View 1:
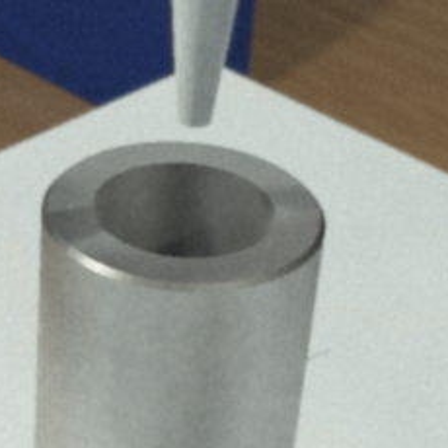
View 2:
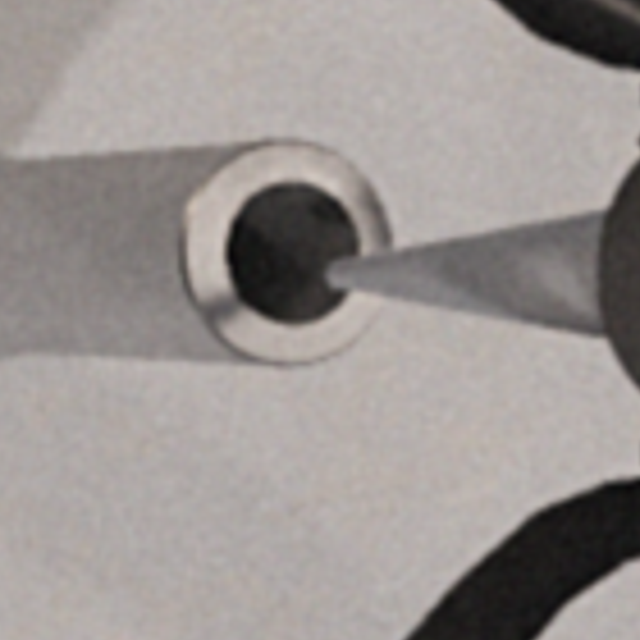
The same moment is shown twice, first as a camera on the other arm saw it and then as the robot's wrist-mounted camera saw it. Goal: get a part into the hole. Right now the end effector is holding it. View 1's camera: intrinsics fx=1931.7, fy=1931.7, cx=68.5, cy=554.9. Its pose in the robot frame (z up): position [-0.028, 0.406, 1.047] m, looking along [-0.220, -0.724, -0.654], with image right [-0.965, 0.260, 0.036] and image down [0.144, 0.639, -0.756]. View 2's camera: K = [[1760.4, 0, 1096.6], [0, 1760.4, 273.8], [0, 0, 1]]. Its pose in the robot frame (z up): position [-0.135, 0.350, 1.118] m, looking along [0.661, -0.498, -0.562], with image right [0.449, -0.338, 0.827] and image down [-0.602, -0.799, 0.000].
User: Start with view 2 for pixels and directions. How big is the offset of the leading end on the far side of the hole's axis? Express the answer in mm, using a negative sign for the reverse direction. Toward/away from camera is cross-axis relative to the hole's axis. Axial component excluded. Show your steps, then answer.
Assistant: View 2: leading end at (338, 274), hole at (295, 253)
View 1: leading end at (194, 119), hole at (183, 208)
Let g be the gap along the axis, d the offset away from view 2's camera, and s the offset downward in view 2
s ≈ 1.8 mm
In view 2 it looks 3.2 mm out along the axis: 0.52 g + 0.85 d - 0.01 s = 3.2
In view 1 it looks 5.8 mm out along the axis: 0.86 g + 0.14 d + 0.49 s = 5.8
Solving: g = 5.7 mm, d = 0.3 mm
Answer: 0.3
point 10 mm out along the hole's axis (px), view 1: (195, 70)
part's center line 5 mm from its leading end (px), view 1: (200, 48)
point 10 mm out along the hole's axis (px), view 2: (366, 252)
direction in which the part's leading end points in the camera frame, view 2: [-0.83, 0.00, 0.56]
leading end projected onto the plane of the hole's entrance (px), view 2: (299, 274)
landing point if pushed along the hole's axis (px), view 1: (187, 195)
